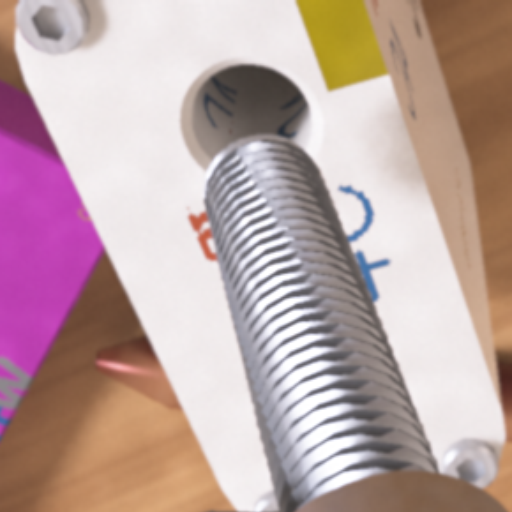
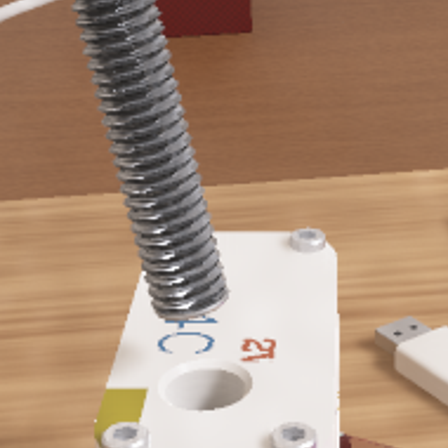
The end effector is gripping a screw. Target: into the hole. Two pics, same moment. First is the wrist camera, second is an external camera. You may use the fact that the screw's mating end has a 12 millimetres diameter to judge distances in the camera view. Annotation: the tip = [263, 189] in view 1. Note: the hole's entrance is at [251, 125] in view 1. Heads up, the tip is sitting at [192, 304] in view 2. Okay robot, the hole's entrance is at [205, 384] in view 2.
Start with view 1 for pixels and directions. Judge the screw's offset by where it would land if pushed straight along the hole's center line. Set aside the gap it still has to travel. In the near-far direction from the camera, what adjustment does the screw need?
Move it nearer the camera.
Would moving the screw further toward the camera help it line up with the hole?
Yes
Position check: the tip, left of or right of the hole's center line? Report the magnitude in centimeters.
right, 0.2 cm
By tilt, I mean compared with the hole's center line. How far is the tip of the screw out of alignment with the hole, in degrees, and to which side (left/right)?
11 degrees, left
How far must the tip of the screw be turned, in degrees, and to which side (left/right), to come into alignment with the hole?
11 degrees, right
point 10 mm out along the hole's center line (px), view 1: [245, 165]
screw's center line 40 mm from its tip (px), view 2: [126, 48]
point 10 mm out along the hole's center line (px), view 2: [201, 327]
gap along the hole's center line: 1.3 cm
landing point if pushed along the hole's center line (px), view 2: [197, 379]
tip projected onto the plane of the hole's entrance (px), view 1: [269, 134]
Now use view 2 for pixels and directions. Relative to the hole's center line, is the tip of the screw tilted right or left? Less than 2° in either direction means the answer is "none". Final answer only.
right
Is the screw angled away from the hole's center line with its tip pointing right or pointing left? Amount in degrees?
right, 10°
